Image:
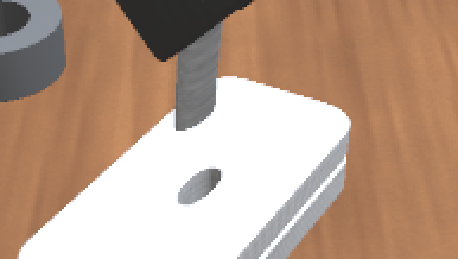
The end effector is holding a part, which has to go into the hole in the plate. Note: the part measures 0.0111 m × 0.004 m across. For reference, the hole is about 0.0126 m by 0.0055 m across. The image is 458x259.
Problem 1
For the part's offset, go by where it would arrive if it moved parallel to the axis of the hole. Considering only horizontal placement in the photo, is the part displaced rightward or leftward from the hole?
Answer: It's displaced leftward.

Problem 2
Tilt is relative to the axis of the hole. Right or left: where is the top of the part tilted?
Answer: right

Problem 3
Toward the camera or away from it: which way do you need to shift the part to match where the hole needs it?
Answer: Away

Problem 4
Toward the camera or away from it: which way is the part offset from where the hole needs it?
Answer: Toward

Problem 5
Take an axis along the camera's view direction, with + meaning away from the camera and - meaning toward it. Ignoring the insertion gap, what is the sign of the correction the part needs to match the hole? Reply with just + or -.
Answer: +
